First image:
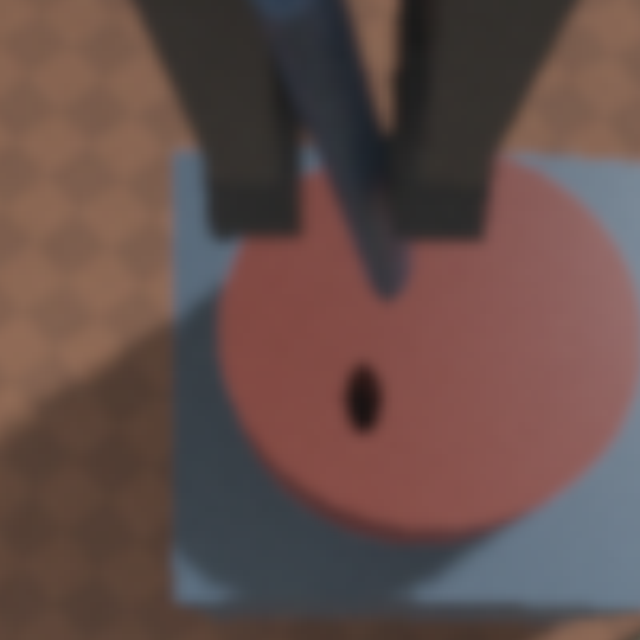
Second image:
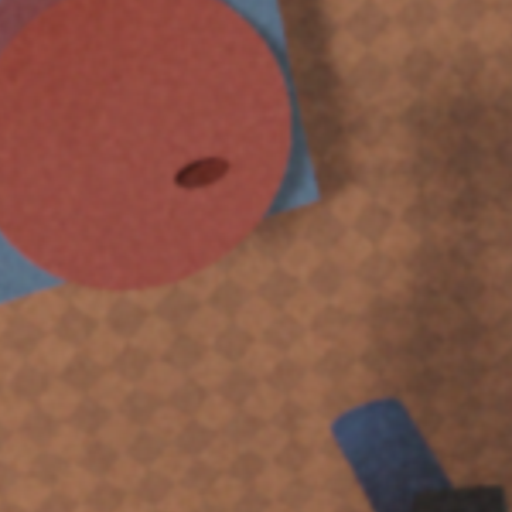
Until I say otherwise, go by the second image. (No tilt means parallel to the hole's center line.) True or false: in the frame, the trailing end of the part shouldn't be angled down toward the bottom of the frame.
True
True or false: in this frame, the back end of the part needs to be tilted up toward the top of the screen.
True
